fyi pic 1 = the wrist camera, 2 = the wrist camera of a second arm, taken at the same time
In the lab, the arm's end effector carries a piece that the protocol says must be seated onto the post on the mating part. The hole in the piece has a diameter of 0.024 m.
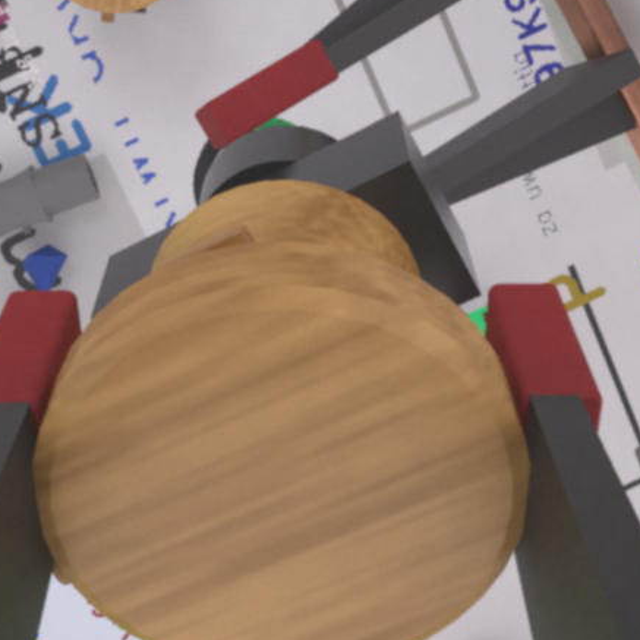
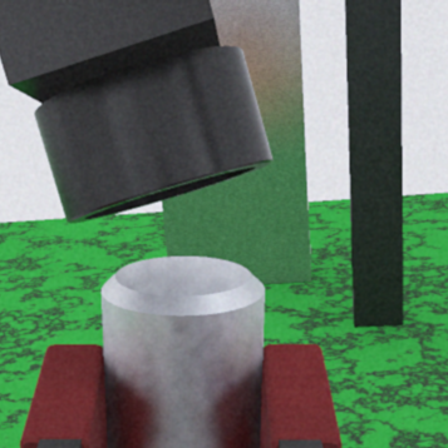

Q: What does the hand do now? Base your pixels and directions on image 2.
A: Swing the piece's rear end 15.8° right and 15.3° towards the camera, pivoting on its leading end. Move the piece 1.7 mm right and 1.1 mm away from the camera. Then slide it straight on.
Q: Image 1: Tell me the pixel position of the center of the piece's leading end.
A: (286, 205)
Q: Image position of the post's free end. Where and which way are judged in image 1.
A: (272, 196)
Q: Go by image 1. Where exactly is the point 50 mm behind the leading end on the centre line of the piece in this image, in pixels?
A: (284, 370)
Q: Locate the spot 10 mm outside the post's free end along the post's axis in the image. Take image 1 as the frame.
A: (275, 199)
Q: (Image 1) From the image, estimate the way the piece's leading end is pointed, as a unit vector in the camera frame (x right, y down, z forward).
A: [0.00, -0.49, 0.87]
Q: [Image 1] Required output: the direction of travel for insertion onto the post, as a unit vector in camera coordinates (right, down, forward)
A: [-0.07, -0.14, 0.99]
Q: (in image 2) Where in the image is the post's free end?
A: (182, 275)
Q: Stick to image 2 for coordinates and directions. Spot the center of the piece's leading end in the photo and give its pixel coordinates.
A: (169, 193)
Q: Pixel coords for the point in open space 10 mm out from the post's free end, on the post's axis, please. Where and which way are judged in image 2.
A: (182, 204)
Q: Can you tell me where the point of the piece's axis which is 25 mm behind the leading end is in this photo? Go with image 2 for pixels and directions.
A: (116, 9)
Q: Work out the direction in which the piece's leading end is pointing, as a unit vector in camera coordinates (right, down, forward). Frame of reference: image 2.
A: [0.28, 0.95, 0.12]
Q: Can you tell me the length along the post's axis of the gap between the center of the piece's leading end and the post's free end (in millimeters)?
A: 11.8 mm
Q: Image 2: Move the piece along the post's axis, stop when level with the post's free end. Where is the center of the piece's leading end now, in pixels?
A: (170, 277)
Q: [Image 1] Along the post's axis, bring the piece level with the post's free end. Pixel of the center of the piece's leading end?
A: (282, 200)
